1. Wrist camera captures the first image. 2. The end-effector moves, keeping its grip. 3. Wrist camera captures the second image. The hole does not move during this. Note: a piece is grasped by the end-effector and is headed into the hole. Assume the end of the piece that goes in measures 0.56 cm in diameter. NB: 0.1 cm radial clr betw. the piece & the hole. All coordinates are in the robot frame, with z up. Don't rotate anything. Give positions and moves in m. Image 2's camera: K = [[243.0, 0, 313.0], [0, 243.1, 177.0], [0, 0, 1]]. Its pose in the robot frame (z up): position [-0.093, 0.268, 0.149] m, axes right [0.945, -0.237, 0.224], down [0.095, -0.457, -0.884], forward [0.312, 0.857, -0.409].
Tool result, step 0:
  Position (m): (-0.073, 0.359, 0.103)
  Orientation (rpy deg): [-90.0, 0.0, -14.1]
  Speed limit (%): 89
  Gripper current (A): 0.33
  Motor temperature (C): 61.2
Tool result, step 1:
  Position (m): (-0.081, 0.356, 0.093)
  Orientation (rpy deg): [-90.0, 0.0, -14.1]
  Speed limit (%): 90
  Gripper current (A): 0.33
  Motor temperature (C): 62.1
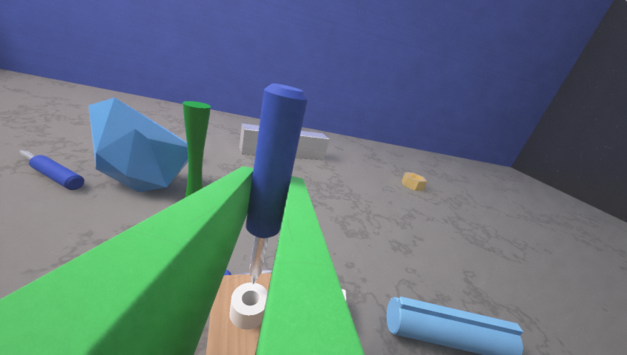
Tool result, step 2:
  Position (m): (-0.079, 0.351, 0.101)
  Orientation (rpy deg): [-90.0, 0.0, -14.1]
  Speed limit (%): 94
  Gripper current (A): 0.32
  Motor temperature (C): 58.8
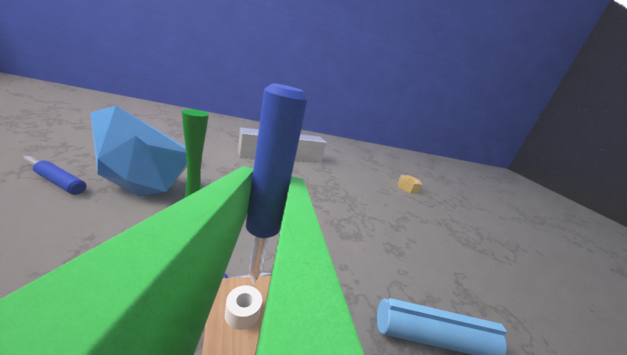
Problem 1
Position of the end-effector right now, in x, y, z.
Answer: (-0.079, 0.351, 0.101)
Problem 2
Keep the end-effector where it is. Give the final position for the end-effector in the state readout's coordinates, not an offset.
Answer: (-0.079, 0.351, 0.101)
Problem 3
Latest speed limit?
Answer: 94%
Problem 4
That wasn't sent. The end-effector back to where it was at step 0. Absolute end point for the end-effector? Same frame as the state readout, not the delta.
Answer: (-0.073, 0.359, 0.103)
